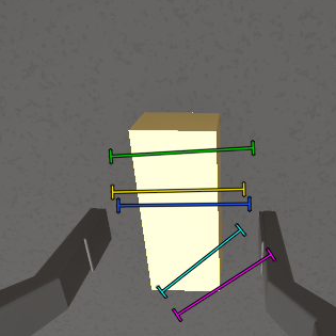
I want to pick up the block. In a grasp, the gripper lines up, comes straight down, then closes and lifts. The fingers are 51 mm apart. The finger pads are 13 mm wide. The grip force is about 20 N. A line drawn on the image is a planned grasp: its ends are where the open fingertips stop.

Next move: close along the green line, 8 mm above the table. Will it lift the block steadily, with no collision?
Yes
